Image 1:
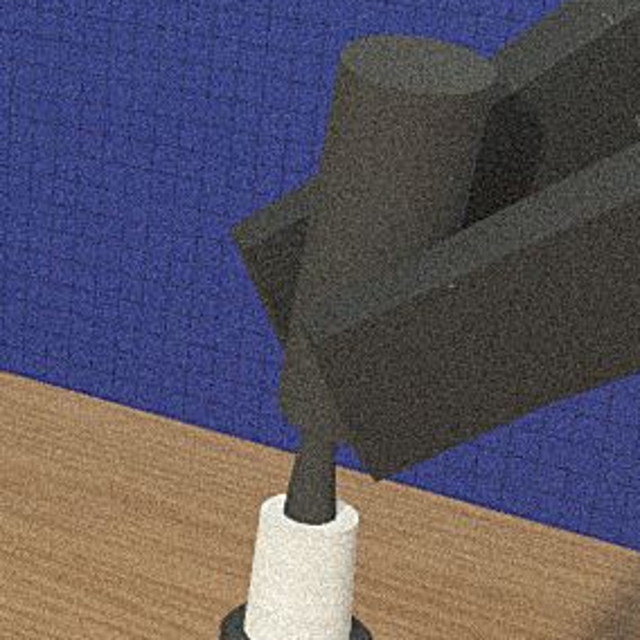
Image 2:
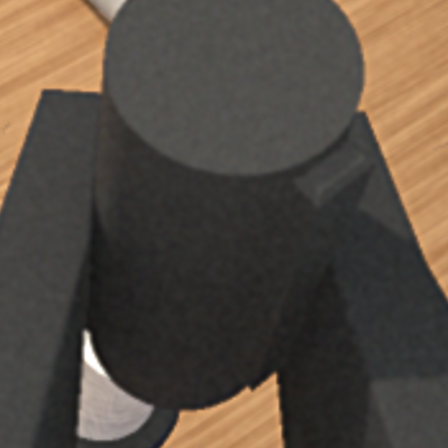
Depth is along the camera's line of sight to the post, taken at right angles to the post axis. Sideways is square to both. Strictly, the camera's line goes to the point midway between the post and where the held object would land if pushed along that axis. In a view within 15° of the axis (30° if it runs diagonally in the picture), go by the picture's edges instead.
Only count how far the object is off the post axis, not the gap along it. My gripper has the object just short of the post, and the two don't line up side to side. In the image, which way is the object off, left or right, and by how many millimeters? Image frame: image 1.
Right, 2.9 mm
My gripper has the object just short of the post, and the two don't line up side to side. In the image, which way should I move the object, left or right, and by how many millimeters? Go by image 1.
Left, 2.9 mm
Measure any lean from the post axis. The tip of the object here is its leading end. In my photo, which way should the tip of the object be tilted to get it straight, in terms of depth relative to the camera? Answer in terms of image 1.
Toward the camera
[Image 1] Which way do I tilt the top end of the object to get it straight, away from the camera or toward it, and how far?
Away from the camera, 7.9 degrees
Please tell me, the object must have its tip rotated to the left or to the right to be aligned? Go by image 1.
To the right.
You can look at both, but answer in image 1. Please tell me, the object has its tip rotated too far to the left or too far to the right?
Too far to the left.
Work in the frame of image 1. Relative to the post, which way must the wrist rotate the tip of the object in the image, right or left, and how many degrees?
Right, 4.3 degrees
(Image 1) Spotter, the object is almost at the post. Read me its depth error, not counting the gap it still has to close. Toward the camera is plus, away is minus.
-3.9 mm
